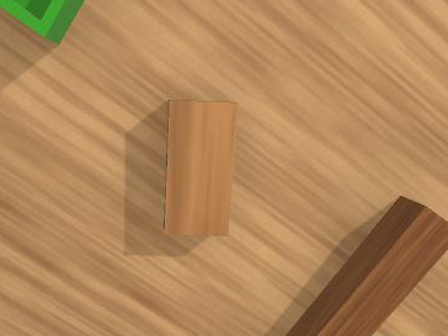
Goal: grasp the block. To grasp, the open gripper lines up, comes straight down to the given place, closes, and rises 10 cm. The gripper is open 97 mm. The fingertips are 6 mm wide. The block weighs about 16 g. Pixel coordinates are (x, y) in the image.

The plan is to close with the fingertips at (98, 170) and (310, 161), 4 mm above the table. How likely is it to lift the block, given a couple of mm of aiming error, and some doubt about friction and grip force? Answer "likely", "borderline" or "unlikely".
likely
